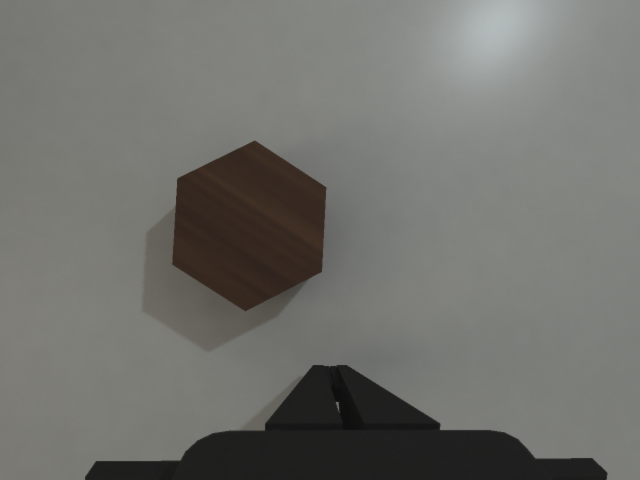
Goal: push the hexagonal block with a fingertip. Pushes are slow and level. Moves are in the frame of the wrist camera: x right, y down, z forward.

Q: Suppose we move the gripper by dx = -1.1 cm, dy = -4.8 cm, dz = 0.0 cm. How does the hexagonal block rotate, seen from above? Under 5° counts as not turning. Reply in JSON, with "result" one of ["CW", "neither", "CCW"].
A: {"result": "CCW"}

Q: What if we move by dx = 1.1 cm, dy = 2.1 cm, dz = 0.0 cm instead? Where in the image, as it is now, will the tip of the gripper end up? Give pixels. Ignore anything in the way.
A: (358, 428)
